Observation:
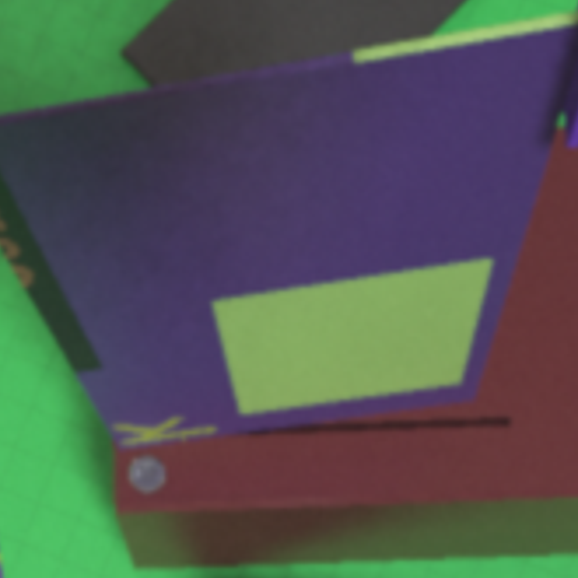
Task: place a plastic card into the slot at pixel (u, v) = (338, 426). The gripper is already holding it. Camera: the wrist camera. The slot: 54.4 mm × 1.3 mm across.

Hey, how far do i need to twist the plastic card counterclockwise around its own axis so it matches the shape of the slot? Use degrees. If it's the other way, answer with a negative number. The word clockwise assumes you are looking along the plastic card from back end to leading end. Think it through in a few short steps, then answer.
Across its leading end, its midline runs from (128, 446) to (464, 399)
Matched to the slot, that would run from (128, 434) to (465, 410)
So it's rolled about 4° counterclockwise
So: -4

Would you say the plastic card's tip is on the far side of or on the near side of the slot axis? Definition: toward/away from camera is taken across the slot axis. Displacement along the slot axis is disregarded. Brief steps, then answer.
Leading end at (293, 422), slot at (338, 426)
Gap along the axis ≈ 8.1 mm
Pushed straight in, it lands at (290, 439)
Its miss has a component of 24.4 px to the near side
Scale that way ≈ 6.32 px/mm
Offset = 24.4 / 6.32 = 3.9 mm
So: Near side

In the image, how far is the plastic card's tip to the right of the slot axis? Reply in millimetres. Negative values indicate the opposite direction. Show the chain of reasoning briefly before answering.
Leading end at (293, 422), slot at (338, 426)
Gap along the axis ≈ 8.1 mm
Pushed straight in, it lands at (290, 439)
Its miss has a component of 42.9 px left
Scale that way ≈ 6.28 px/mm
Offset = 42.9 / 6.28 = 6.8 mm
So: -6.8

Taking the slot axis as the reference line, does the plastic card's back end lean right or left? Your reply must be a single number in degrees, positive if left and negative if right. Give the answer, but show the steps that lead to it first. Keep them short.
Leading end at (293, 422)
50 mm back along its center line: (274, 274)
If it were straight, that would be at (322, 278)
The difference has a component of 47.3 px left
At about 9.0 px/mm, that's 47.3 / 9.0 = 5.3 mm
Its back end leans asin(5.3 / 50) = 6° that way, so its leading end points right
So: 6

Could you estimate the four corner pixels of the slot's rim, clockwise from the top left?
(173, 428), (503, 416), (503, 424), (173, 436)

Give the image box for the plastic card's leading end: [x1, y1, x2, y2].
[128, 396, 464, 448]

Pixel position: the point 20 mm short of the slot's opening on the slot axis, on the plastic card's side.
(352, 381)

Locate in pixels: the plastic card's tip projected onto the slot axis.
(343, 409)
